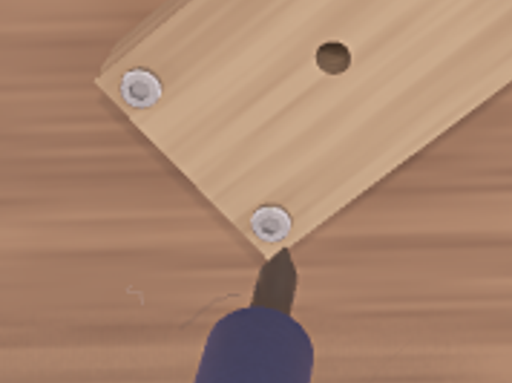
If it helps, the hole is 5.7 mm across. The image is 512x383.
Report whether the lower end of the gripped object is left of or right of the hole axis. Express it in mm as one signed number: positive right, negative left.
-0.4
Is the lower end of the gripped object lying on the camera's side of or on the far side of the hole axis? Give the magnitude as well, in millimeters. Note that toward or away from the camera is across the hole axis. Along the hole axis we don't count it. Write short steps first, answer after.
Tip at (284, 249), hole at (333, 58)
Gap along the axis ≈ 58.8 mm
Pushed straight in, it lands at (327, 72)
Its miss has a component of 15.3 px away from the camera
Scale that way ≈ 5.86 px/mm
Offset = 15.3 / 5.86 = 2.6 mm
So: far side, 2.6 mm
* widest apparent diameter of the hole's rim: 36 px
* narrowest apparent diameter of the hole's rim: 33 px
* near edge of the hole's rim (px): (337, 41)
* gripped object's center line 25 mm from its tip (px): (259, 356)
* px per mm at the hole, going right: 6.4
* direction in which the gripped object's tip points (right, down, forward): [0.04, -0.41, 0.91]
